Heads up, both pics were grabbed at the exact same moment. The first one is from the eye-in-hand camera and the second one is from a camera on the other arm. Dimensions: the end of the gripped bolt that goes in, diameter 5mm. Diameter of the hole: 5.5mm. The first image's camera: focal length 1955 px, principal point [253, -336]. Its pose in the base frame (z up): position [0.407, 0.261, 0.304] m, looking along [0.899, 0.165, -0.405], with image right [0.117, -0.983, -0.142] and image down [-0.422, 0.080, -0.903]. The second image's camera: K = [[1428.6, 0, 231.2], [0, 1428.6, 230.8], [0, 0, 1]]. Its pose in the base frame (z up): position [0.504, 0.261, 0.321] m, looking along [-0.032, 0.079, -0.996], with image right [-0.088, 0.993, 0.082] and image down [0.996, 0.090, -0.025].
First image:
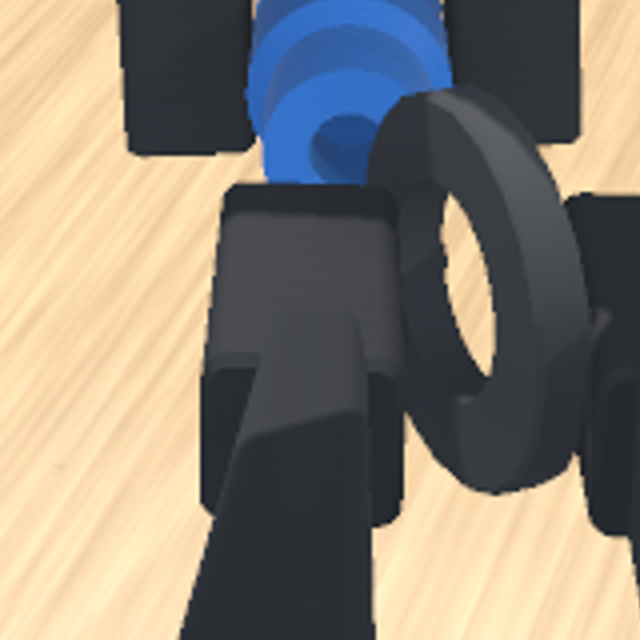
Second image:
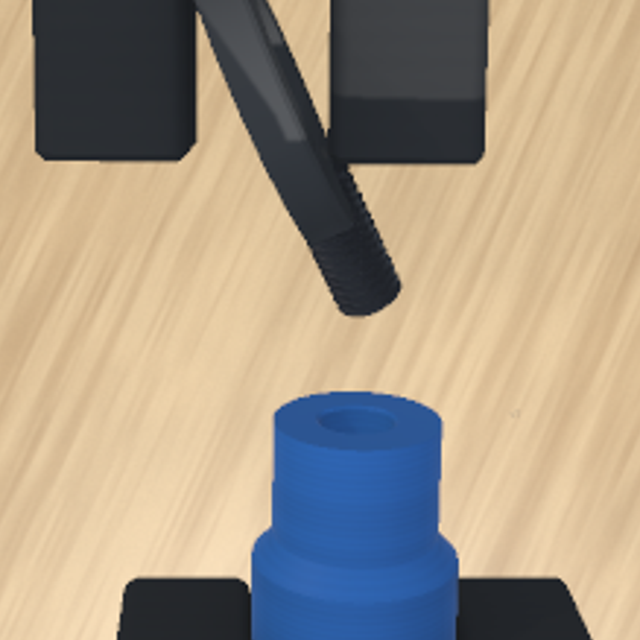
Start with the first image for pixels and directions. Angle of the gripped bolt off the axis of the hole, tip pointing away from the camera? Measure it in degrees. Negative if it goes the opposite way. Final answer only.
17
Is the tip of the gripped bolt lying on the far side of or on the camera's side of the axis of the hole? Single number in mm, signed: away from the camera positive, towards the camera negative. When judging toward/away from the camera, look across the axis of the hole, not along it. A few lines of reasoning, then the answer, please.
The first image: tip at [338, 235], hole at [350, 154]
The second image: tip at [370, 296], hole at [357, 419]
Let g be the gap along the axis, d the offset away from the first image's camera, and s the offset to the right in the first image
s ≈ -0.8 mm
In the first image it looks 5.0 mm out along the axis: 0.41 g + 0.91 d + 0.01 s = 5.0
In the second image it looks 8.7 mm out along the axis: 0.94 g + 0.35 d - 0.02 s = 8.7
Solving: g = 8.6 mm, d = 1.6 mm
So: 1.6
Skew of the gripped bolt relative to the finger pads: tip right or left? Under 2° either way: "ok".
Left
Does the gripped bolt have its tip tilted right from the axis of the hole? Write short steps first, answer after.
Tip at [338, 235]
20 mm back along its center line: [484, 291]
If it were straight, that would be at [337, 407]
The difference has a component of 148.4 px right
At about 18.62 px/mm, that's 148.4 / 18.62 = 8.0 mm
Its back end leans asin(8.0 / 20) = 24° that way, so its tip points left
So: No
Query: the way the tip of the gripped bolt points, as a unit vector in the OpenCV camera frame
[-0.36, 0.12, 0.93]
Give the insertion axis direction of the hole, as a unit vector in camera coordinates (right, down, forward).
[0.04, -0.17, 0.98]
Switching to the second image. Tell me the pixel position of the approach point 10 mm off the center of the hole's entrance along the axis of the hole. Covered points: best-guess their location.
[360, 284]
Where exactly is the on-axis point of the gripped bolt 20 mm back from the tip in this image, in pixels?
[258, 59]
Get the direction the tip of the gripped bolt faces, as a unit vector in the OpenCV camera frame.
[0.41, 0.80, 0.45]
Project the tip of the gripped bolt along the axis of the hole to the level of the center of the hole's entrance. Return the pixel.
[367, 411]
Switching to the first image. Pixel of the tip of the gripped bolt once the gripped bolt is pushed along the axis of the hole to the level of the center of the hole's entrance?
[338, 176]
